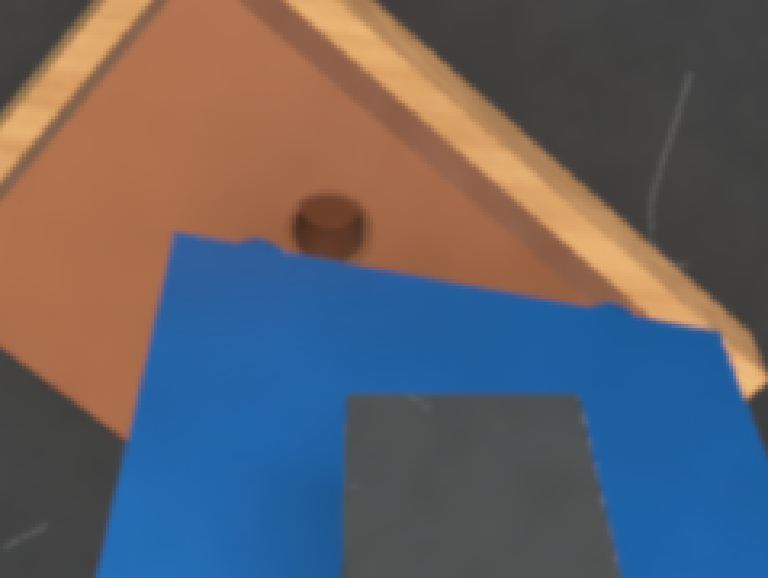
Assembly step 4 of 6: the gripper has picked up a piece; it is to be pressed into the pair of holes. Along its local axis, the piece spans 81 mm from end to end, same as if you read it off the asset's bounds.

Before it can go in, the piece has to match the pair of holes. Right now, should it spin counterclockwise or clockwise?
clockwise
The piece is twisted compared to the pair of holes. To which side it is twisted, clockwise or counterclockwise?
Counterclockwise
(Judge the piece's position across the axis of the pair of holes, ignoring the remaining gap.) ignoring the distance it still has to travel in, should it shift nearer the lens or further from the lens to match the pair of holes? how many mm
further from the lens, 6.7 mm
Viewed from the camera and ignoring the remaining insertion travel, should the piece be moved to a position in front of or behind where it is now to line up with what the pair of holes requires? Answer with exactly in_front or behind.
behind
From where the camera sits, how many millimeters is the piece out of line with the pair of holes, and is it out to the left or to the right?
2.7 mm, to the left
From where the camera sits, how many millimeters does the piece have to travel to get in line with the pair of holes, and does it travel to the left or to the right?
2.7 mm, to the right
